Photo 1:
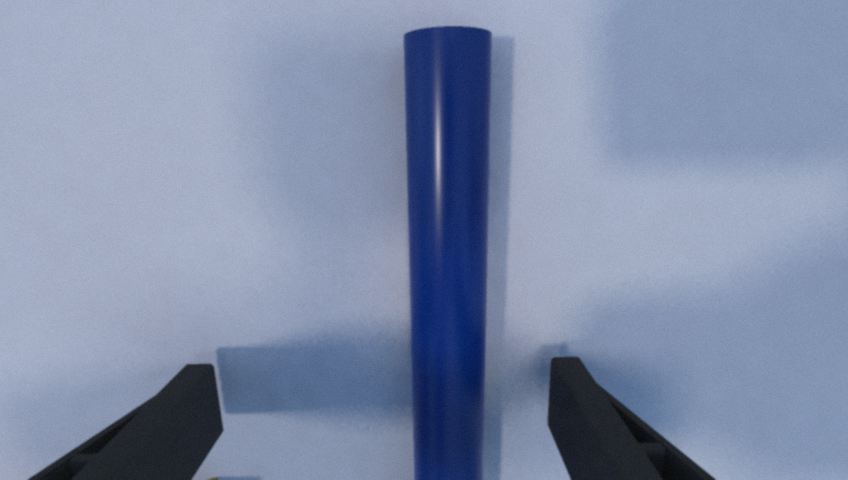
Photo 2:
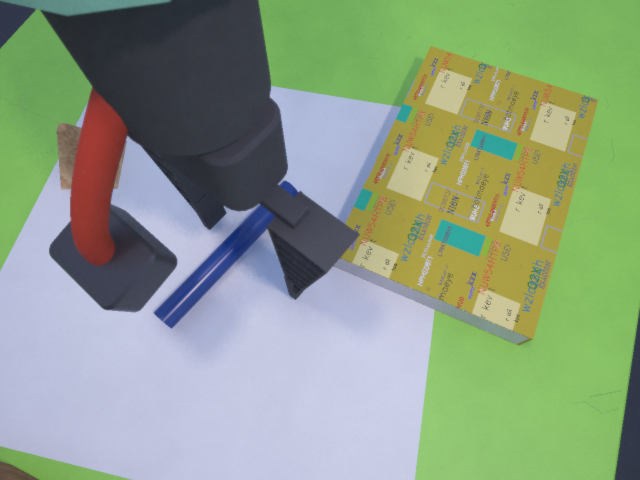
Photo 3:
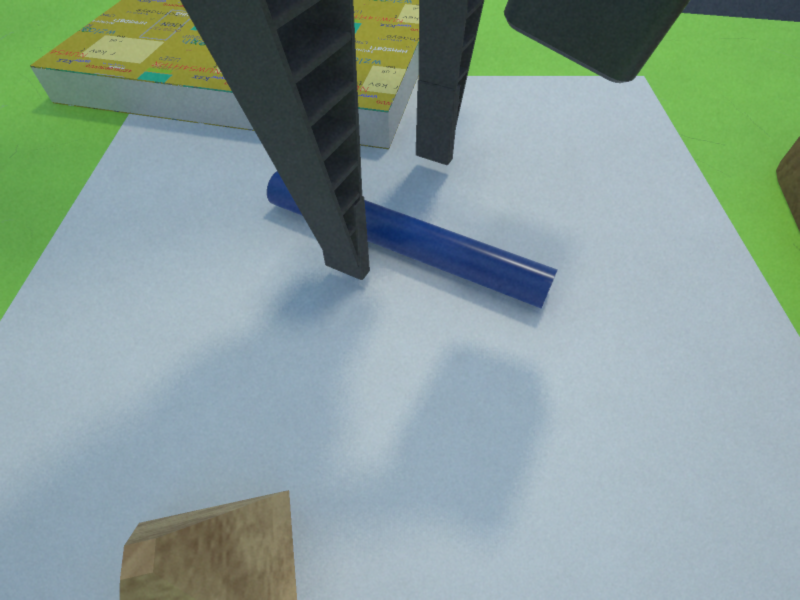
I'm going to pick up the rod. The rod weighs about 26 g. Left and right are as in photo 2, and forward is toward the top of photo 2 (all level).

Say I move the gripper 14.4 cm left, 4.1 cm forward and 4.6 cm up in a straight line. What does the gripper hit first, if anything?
Nothing
